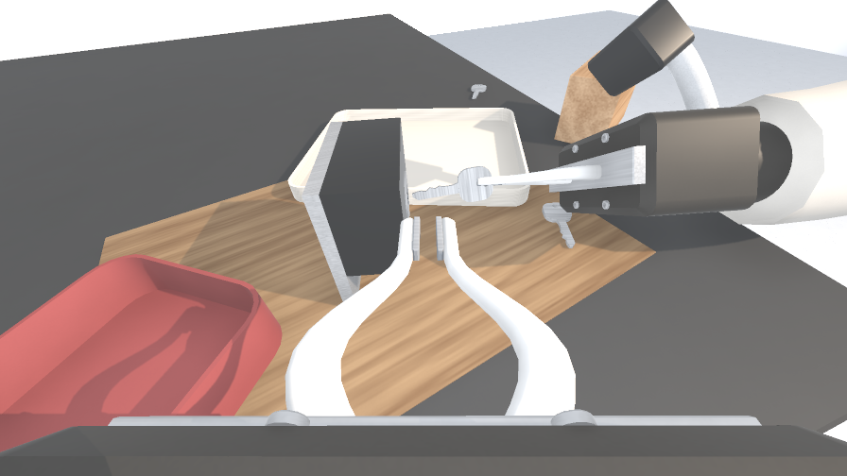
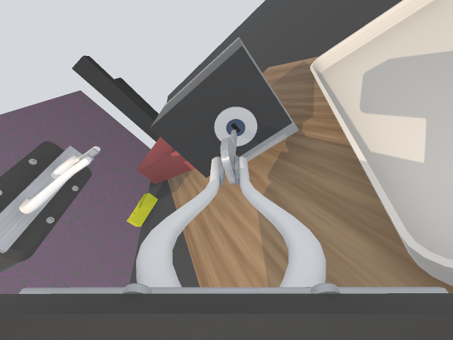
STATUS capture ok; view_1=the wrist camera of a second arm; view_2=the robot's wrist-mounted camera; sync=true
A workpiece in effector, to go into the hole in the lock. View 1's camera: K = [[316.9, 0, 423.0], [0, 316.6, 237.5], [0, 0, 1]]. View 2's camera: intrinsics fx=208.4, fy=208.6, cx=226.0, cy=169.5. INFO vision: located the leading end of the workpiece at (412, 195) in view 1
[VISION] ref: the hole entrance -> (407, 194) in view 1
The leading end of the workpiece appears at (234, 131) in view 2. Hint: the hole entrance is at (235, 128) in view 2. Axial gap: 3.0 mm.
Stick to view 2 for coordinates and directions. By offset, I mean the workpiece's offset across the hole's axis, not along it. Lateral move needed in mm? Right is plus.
1.1 mm

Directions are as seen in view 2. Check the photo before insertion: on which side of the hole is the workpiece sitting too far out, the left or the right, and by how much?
The left, 1.1 mm

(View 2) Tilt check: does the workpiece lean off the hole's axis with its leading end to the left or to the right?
right

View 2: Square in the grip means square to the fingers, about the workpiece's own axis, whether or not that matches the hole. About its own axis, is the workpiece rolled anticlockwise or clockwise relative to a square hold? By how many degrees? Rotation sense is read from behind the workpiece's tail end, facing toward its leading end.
14.5° anticlockwise

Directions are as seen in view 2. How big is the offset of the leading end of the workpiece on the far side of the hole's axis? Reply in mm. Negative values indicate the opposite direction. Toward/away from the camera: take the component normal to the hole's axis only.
0.8

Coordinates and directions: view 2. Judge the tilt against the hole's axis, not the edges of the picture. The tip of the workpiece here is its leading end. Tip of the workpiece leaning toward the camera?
No

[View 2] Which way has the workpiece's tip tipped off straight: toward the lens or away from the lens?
Away from the lens, by 6.1°.

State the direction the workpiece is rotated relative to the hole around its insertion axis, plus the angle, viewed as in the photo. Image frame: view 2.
clockwise, 23.0°
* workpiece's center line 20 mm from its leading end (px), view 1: (444, 189)
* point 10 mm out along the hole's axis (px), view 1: (423, 193)
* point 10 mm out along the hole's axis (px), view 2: (236, 135)
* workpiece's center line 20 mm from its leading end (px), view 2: (232, 144)
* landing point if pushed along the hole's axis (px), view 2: (234, 129)
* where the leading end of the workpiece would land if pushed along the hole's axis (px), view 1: (407, 195)

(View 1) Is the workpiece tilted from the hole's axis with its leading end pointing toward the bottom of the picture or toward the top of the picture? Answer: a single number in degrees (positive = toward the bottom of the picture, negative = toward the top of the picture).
6.0
